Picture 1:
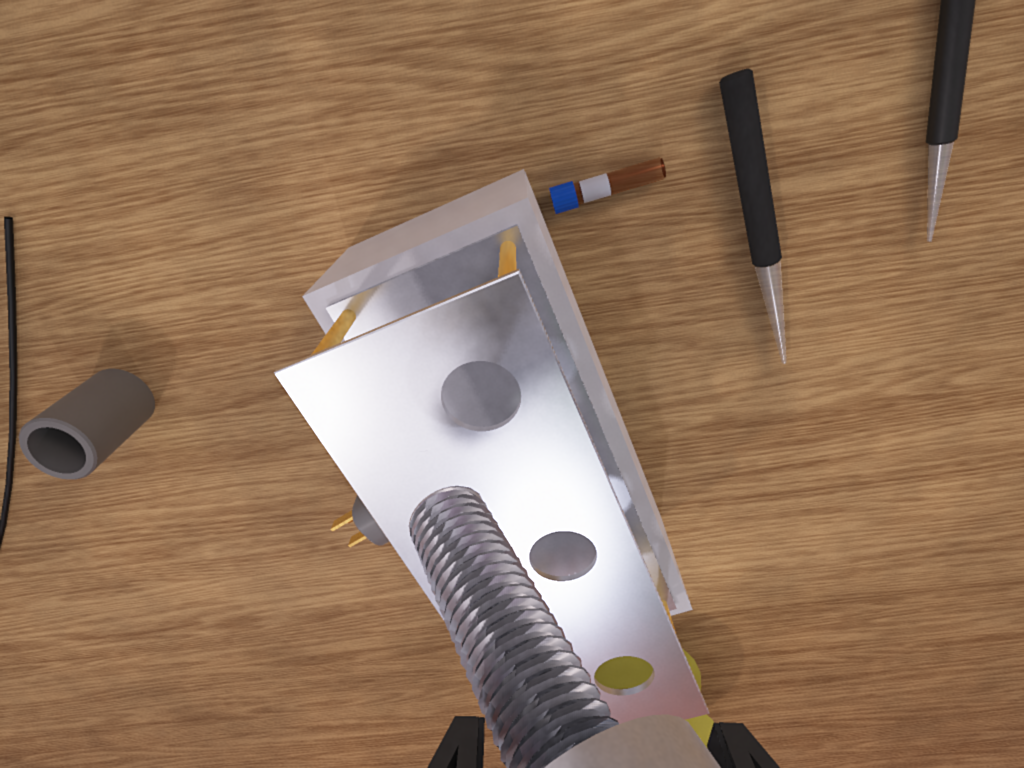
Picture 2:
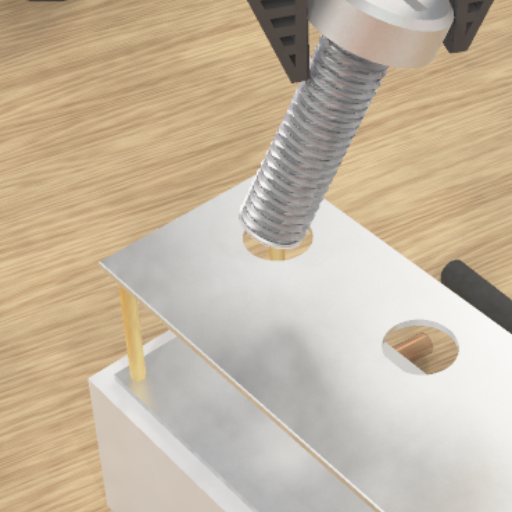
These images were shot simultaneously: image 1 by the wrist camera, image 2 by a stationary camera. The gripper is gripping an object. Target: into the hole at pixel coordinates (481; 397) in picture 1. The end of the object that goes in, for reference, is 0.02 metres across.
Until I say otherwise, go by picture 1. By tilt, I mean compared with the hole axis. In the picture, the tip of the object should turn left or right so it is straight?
right

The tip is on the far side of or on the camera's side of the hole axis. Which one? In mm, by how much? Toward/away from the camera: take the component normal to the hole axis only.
far side, 21 mm

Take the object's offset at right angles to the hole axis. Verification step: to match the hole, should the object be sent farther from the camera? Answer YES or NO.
NO
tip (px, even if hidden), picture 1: (446, 516)
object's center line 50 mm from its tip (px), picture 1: (537, 696)
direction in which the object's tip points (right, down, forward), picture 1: [-0.40, -0.45, 0.80]
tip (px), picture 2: (269, 227)
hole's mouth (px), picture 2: (277, 236)
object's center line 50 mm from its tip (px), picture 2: (339, 83)
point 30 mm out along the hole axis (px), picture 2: (274, 158)
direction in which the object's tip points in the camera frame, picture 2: [-0.36, 0.78, 0.51]
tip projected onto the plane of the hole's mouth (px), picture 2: (272, 288)
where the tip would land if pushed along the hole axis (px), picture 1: (454, 461)

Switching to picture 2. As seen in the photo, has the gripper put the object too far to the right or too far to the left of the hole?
It has put it too far to the left.
